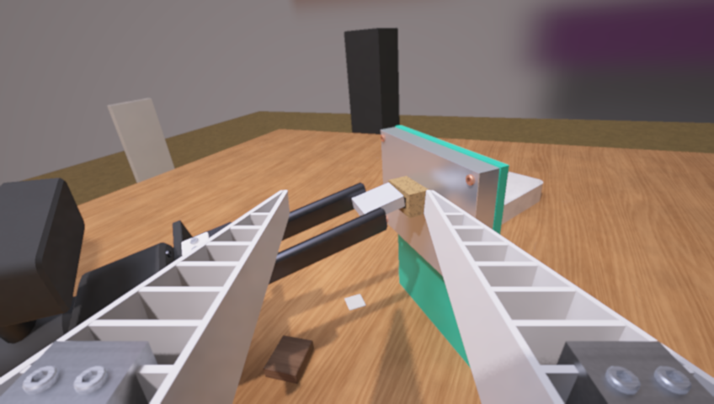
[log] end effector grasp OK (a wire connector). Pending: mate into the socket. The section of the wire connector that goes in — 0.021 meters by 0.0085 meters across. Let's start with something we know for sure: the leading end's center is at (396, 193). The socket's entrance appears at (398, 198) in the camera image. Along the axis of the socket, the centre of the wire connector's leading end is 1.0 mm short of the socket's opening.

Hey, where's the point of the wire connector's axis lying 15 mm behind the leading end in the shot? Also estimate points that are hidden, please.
(377, 202)

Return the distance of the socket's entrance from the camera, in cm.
23.6 cm

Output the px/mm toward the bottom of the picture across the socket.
1.4

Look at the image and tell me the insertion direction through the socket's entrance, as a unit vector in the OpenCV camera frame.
[0.92, -0.23, 0.31]

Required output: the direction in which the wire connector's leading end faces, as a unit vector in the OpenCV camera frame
[0.90, -0.39, 0.22]

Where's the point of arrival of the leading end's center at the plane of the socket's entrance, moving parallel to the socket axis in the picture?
(398, 193)

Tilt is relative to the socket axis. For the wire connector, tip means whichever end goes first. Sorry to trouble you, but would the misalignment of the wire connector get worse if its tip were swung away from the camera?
No

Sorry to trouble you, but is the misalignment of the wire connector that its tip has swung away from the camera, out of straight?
No

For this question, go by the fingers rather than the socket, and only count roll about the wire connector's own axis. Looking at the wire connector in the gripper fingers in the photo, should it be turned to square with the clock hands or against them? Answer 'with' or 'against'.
with

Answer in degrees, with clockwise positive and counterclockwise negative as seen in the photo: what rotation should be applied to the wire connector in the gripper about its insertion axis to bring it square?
+8°

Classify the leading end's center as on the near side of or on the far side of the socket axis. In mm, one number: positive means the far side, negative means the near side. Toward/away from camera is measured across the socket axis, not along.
-1.5

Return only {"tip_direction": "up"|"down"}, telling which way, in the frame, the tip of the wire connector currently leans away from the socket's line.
{"tip_direction": "up"}

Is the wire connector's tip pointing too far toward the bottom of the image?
No

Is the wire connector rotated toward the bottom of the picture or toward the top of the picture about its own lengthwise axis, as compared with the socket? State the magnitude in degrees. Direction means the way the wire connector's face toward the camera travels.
6° down
